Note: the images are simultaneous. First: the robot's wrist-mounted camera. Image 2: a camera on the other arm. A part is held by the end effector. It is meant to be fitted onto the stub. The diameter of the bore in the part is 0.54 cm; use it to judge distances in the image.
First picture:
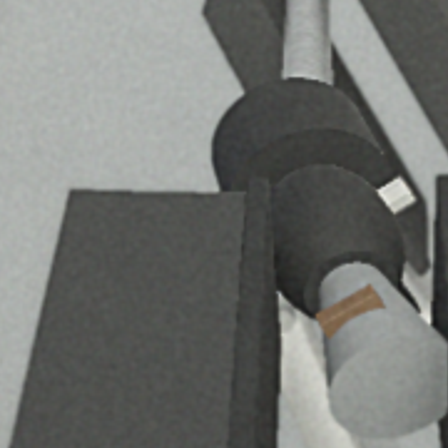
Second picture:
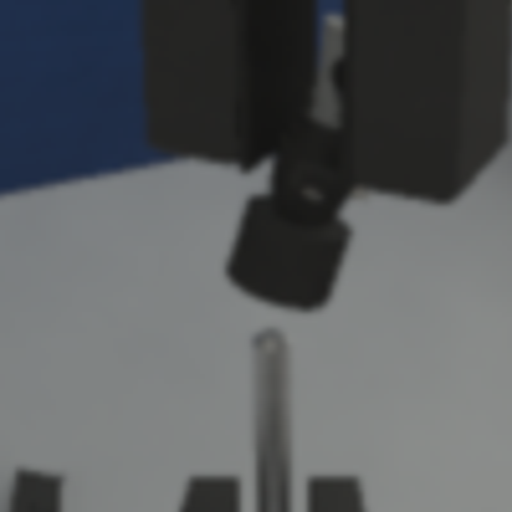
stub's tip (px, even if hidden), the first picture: (305, 148)
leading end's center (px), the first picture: (288, 145)
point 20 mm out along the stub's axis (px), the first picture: (302, 301)
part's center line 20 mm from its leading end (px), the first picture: (340, 264)
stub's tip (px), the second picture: (271, 334)
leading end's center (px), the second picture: (276, 286)
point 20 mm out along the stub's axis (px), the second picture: (269, 193)
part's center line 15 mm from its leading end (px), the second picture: (310, 182)
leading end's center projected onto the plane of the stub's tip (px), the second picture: (277, 316)
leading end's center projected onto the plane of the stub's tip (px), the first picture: (289, 113)

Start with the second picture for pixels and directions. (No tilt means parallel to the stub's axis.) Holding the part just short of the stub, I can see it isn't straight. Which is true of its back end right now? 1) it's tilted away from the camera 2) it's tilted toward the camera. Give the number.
1

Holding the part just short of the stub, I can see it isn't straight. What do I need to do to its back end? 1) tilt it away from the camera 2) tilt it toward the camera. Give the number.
2

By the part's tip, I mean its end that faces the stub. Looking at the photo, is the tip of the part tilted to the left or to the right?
To the left.

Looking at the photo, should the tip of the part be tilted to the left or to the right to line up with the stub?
To the right.

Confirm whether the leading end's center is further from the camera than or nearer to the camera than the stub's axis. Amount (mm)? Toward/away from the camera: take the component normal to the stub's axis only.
4.7 mm further

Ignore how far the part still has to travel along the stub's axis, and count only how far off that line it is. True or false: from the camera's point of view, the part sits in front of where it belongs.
False

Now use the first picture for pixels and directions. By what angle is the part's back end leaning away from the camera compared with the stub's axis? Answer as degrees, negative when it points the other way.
-13
